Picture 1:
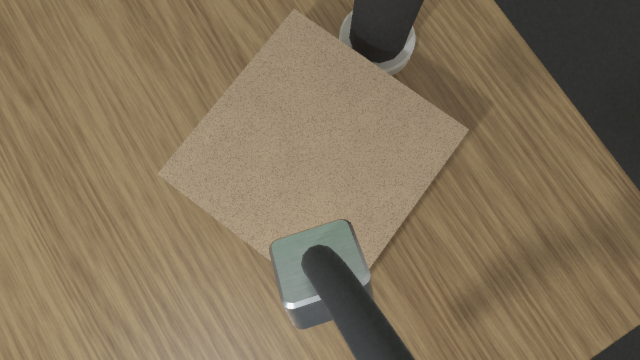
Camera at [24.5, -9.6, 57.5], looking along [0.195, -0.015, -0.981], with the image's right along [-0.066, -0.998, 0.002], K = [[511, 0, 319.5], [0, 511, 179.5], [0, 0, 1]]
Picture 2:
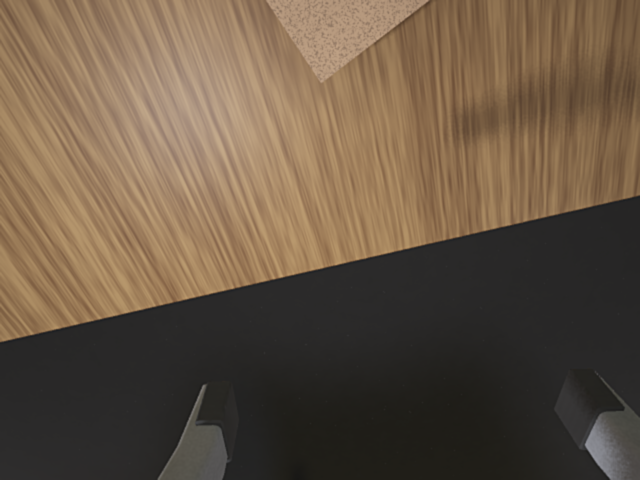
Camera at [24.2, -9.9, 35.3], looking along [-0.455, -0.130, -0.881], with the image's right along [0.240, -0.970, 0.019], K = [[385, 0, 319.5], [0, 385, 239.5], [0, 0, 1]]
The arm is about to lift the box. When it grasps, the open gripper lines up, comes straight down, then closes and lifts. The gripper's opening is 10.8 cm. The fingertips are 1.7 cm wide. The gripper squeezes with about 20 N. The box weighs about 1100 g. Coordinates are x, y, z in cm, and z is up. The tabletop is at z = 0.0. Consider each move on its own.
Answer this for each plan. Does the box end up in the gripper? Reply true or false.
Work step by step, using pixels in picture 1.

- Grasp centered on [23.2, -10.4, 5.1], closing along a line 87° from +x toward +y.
Open fingertips: [274, 295] and [382, 294]
Their height above the table: 5.1 cm
Way in: clear.
The fingers overlap it by 4.5 cm from their tips.
They meet a corner or a slope.
That's too steep for friction to hold.
Answer: false

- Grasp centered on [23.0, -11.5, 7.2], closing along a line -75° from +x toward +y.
Open fingertips: [286, 315] and [391, 277]
Their height above the table: 7.2 cm
Way in: clear.
The fingers overlap it by 2.5 cm from their tips.
They meet a corner or a slope.
That's too steep for friction to hold.
Answer: false
